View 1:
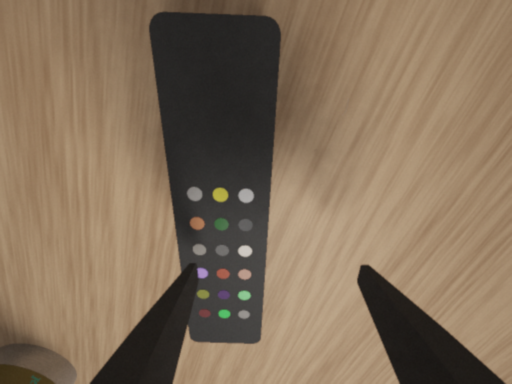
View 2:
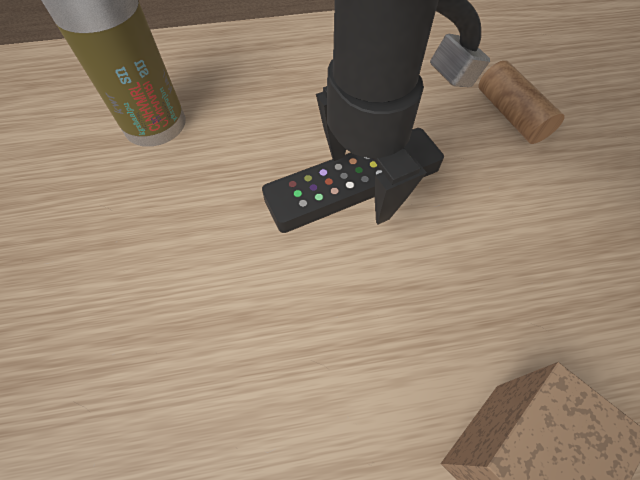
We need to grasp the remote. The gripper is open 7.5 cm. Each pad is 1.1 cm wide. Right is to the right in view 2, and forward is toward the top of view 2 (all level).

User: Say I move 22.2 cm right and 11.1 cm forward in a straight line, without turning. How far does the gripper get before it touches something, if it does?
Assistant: About 19.8 cm
